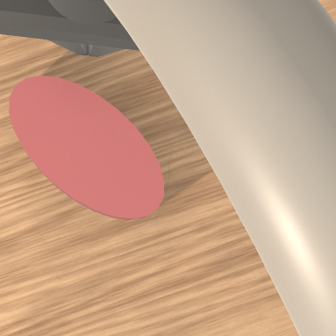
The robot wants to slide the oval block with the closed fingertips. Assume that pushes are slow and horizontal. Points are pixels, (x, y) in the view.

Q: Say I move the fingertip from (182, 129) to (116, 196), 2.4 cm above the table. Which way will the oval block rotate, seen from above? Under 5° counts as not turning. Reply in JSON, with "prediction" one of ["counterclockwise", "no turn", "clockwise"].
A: {"prediction": "clockwise"}
